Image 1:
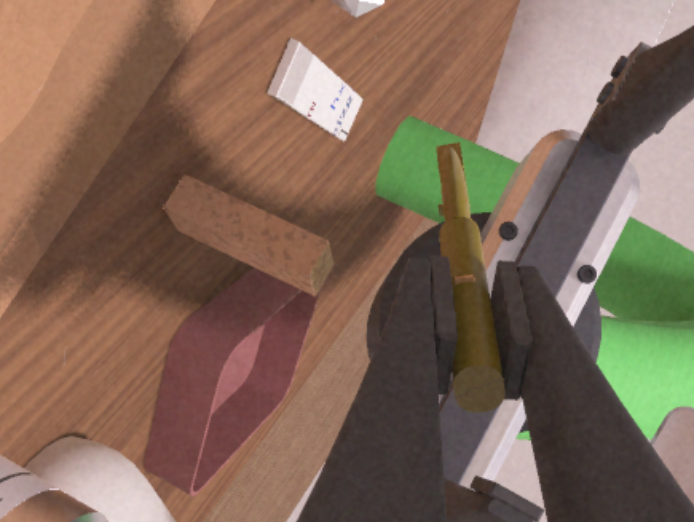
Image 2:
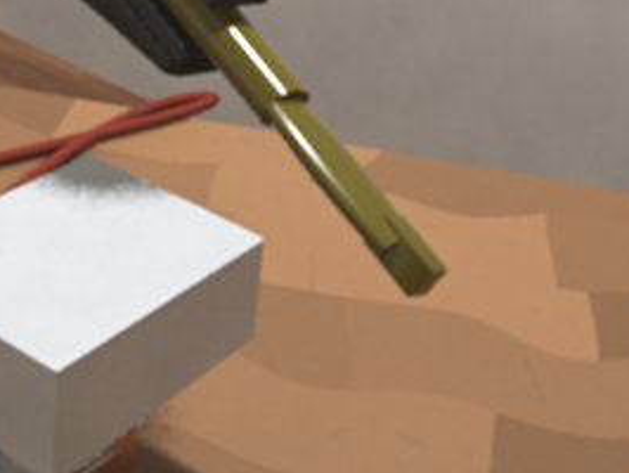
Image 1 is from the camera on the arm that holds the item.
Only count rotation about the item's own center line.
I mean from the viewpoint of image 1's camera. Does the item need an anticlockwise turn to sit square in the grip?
No
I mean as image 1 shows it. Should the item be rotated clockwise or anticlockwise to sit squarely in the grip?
Clockwise
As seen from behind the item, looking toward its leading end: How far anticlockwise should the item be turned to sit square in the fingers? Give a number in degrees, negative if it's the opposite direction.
-16
